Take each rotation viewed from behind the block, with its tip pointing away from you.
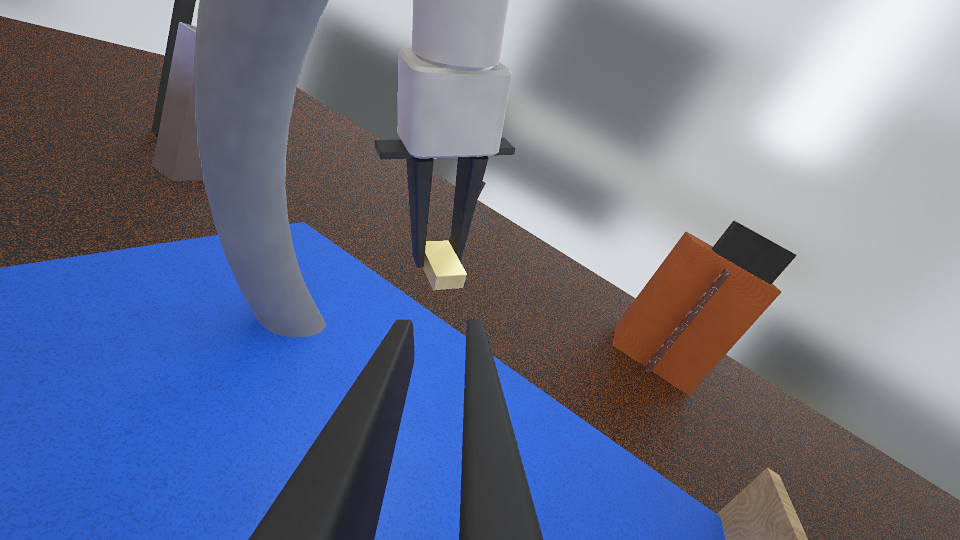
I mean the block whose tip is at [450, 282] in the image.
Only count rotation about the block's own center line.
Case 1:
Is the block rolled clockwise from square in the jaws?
no
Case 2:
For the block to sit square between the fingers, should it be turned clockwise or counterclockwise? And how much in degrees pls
clockwise, 6°
